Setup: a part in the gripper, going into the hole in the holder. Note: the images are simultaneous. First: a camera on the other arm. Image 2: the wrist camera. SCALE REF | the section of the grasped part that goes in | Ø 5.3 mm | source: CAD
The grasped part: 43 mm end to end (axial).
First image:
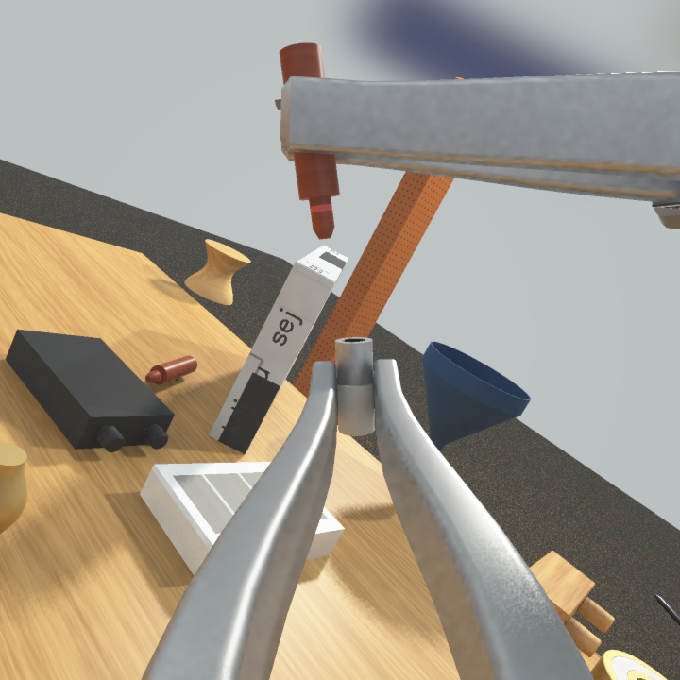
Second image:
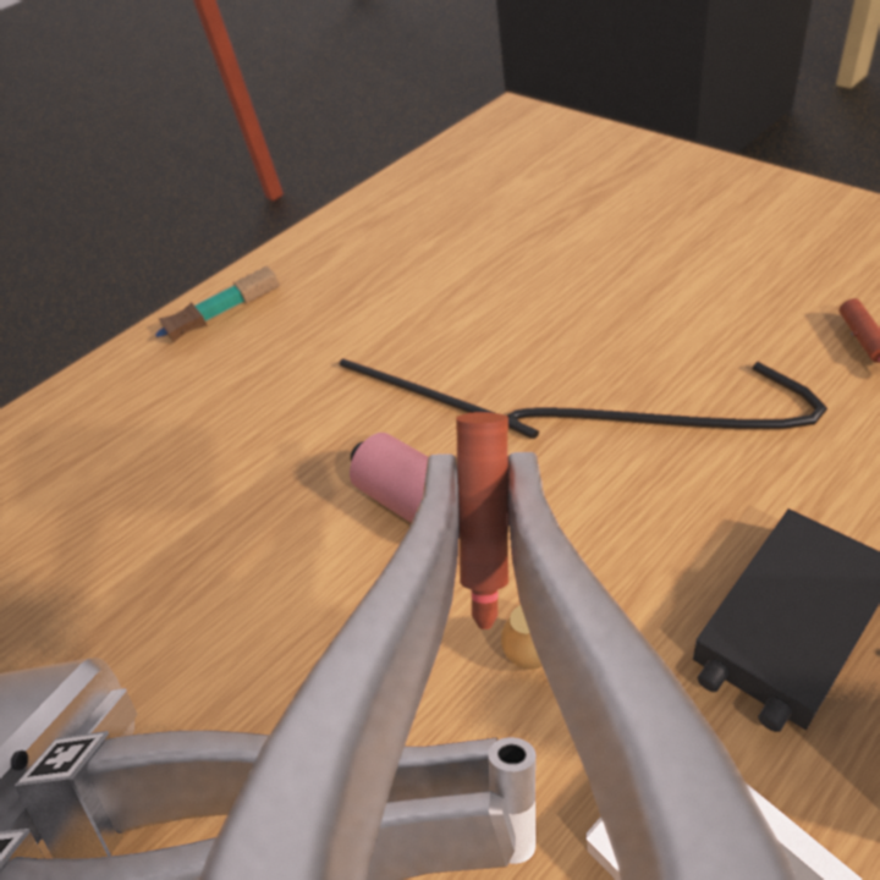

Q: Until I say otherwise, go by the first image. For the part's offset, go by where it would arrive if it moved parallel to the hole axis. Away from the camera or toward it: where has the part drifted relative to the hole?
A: Toward it

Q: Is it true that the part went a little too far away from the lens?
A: No

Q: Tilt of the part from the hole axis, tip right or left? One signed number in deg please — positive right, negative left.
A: 5

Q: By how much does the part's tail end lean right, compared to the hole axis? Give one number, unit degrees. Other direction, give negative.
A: -5
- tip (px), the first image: (325, 238)
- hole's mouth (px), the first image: (353, 340)
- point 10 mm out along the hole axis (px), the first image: (352, 301)
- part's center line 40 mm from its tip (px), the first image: (301, 62)
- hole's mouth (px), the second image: (511, 754)
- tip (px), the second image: (484, 626)
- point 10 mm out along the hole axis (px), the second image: (511, 713)
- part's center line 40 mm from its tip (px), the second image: (482, 431)
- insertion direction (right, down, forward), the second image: [0.04, 0.94, 0.33]
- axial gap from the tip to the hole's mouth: 0.026 m
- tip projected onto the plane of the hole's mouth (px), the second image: (486, 731)
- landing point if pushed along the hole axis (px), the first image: (329, 344)

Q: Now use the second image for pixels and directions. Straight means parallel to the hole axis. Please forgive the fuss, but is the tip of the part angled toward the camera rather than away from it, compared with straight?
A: Yes

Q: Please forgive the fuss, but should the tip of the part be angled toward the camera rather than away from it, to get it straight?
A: No
